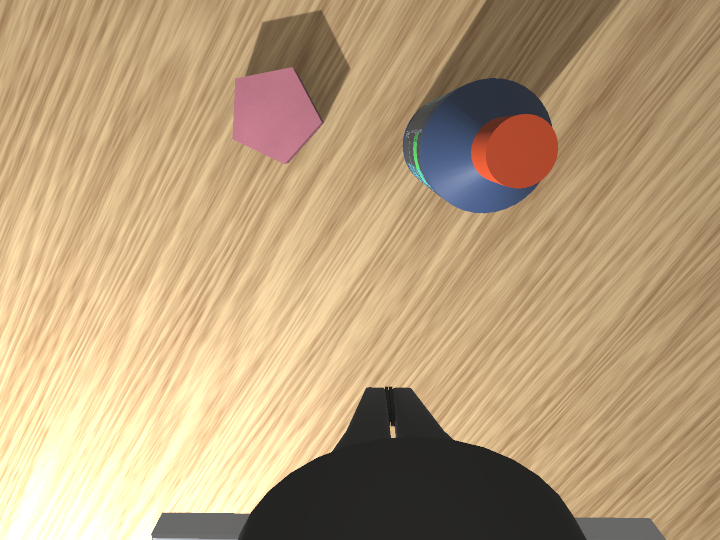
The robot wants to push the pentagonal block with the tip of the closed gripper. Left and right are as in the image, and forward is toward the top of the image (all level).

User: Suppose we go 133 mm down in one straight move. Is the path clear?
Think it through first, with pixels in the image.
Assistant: Path of the gripper's tip: (388, 393) to (376, 273)
Height above the table: 205 mm to 72 mm
Nothing is in the way.
Answer: Yes
